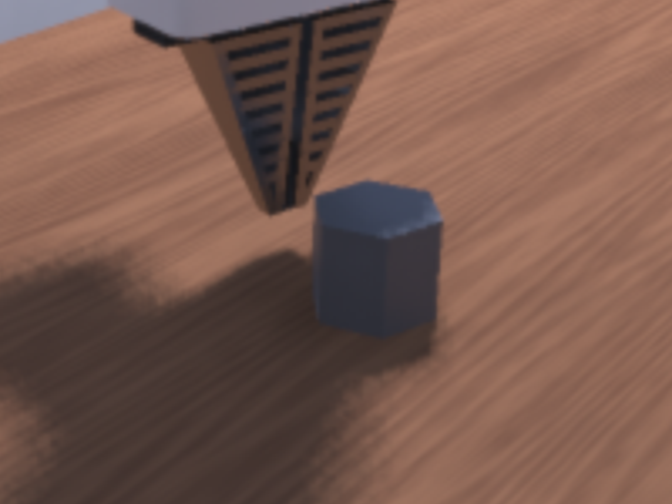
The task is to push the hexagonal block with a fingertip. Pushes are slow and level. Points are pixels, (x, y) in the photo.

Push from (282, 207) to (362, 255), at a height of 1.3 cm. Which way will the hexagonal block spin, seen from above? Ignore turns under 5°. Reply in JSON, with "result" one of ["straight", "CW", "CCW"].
{"result": "straight"}

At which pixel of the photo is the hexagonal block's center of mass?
(374, 257)

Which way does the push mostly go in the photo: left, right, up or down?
right
